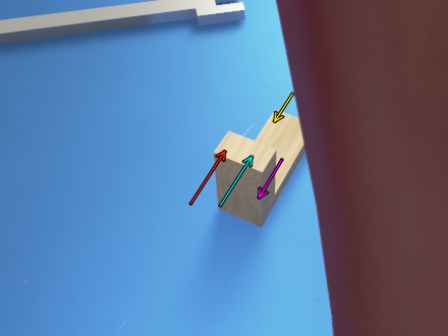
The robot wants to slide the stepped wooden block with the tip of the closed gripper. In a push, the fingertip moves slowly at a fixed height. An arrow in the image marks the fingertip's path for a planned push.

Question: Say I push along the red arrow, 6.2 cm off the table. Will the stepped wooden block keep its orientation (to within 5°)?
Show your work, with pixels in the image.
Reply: The push goes from (190, 203) to (224, 151).
In the image, it goes mostly up.
The center of mass is at (259, 168). Projected to the push's height, it's at (259, 135).
The push's line passes left of the center of mass.
Pushing up, left of the center of mass, turns it clockwise.
Answer: No.
